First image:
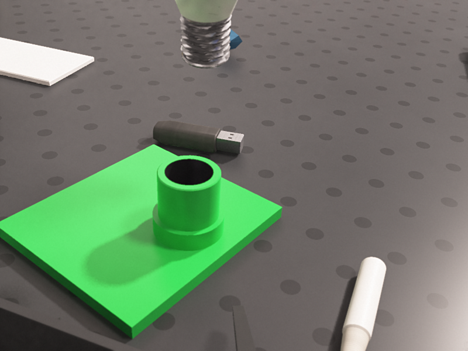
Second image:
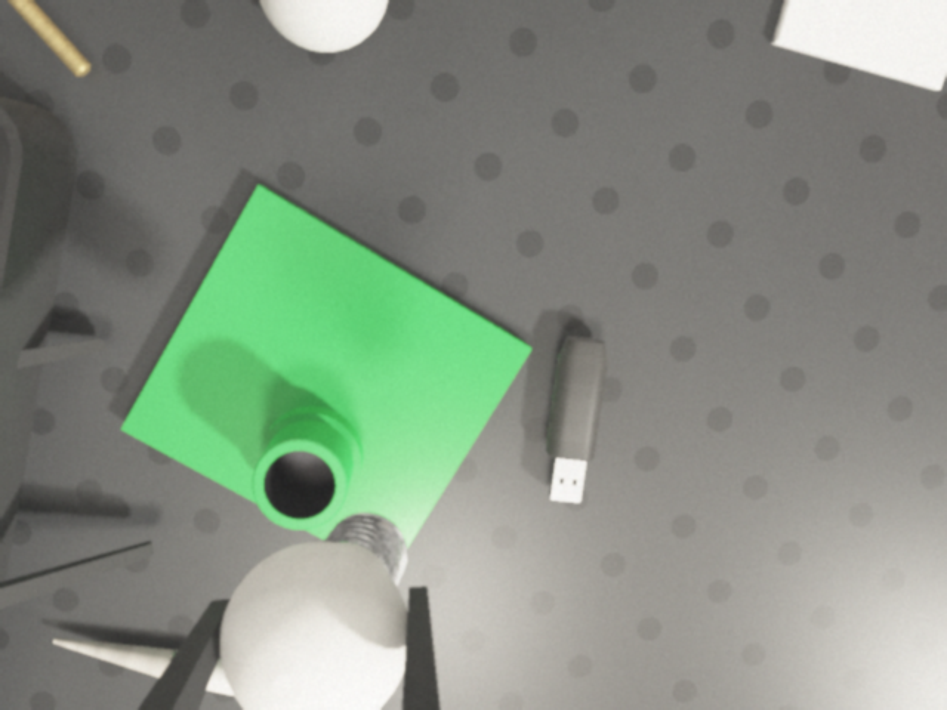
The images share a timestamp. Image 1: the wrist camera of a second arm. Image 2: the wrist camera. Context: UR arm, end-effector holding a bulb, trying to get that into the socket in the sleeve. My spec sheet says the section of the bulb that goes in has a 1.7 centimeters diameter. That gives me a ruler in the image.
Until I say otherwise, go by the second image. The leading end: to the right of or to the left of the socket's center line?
right
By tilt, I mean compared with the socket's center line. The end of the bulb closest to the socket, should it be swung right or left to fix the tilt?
It should be swung left.
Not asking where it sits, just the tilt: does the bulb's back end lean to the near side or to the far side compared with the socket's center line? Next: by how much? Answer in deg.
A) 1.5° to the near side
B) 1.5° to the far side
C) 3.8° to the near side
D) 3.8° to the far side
D
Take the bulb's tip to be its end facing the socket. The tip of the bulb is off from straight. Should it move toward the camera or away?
away
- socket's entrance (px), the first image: (189, 171)
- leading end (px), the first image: (205, 56)
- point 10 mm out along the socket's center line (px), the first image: (189, 147)
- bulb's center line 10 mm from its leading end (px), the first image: (205, 30)
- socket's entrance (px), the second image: (299, 485)
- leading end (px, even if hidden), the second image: (368, 548)
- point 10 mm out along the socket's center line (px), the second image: (293, 499)
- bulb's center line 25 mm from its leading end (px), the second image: (334, 605)
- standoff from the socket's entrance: 36 mm
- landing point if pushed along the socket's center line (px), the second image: (377, 491)
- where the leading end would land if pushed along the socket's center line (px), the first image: (203, 146)
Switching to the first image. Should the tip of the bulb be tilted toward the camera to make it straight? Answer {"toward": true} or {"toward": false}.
{"toward": true}
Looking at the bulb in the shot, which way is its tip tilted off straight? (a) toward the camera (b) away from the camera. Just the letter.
b
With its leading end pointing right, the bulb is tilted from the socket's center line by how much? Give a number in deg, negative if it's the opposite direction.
0.8
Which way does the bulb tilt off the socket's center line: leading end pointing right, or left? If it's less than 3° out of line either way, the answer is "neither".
neither
